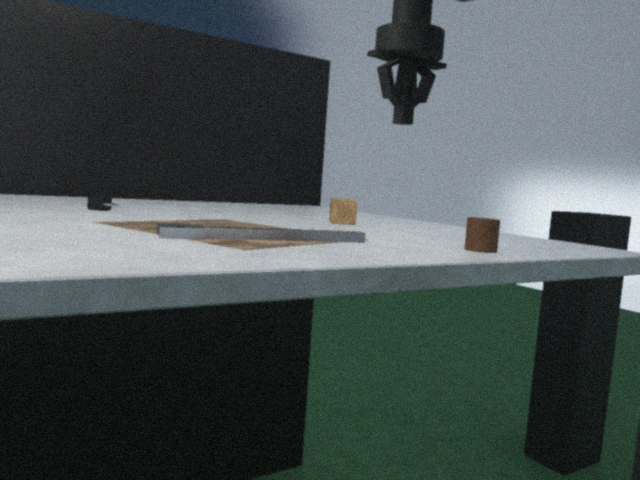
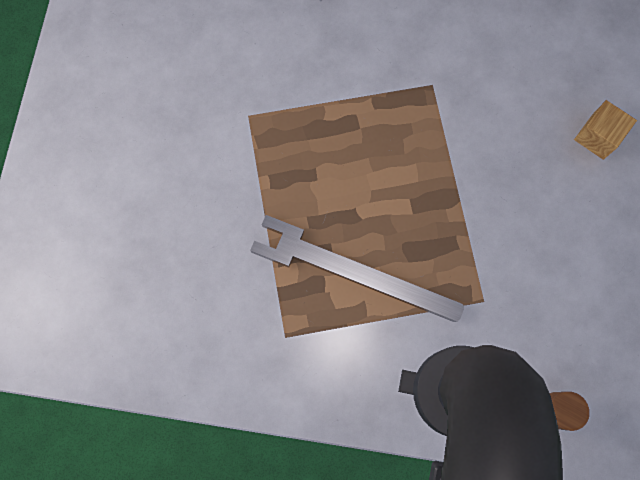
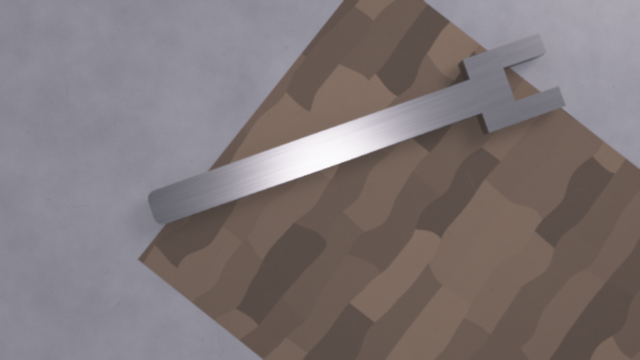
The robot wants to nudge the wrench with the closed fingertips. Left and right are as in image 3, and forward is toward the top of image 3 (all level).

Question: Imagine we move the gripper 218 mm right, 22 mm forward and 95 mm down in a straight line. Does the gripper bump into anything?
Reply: No
